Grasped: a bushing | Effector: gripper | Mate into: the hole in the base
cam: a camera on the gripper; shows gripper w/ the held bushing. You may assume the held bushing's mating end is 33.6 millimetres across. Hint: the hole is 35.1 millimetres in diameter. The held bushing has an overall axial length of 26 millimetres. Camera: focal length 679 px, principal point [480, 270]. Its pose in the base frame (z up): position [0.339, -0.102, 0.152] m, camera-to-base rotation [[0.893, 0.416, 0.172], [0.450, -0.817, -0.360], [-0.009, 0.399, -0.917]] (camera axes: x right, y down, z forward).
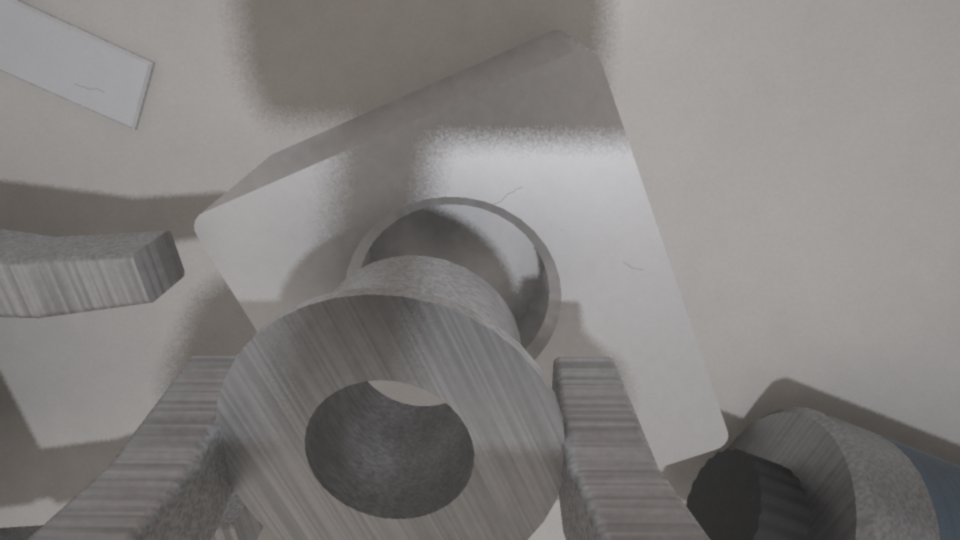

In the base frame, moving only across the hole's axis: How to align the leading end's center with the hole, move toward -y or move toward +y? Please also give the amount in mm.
+y, 4 mm

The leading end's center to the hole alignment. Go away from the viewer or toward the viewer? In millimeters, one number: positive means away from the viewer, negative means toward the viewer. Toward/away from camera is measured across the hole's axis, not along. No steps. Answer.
-3

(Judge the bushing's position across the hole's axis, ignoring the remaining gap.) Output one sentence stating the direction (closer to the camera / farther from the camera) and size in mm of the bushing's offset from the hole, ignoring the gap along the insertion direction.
The bushing is 3 mm farther from the camera.

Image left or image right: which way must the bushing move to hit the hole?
Image right

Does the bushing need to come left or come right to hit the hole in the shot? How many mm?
Right, 5 mm

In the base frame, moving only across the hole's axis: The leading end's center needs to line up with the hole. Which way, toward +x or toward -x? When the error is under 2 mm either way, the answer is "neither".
+x

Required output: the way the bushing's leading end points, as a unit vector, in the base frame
[0.05, 0.03, -1.00]

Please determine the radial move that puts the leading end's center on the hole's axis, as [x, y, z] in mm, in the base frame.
[3.4, 4.5, 0.0]

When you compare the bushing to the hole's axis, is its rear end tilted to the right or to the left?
left

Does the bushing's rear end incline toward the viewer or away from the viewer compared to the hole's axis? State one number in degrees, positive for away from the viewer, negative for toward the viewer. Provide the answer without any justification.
+1
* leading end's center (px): [419, 349]
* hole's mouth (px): [453, 300]
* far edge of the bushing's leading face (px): [408, 432]
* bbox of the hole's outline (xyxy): [356, 208, 550, 382]
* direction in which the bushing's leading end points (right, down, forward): [0.06, -0.40, 0.91]
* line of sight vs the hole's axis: 26°
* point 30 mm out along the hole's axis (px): [443, 394]
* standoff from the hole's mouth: 13 mm
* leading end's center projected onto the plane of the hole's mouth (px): [425, 312]
